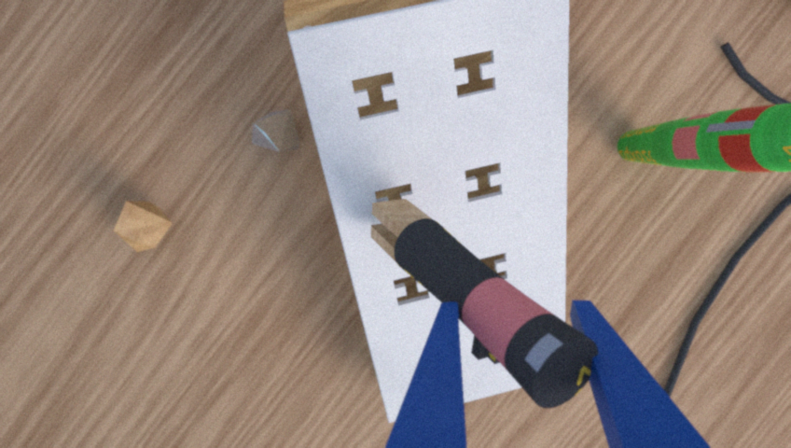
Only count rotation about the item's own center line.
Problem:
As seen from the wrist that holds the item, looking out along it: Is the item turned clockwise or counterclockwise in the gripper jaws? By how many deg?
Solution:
9 degrees clockwise
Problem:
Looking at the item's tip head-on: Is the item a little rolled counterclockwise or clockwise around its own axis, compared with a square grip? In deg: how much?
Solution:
9 degrees counterclockwise
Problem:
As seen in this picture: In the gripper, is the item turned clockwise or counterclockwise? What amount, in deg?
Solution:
9 degrees clockwise
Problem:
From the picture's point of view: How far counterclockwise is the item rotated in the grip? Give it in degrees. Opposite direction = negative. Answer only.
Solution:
-9
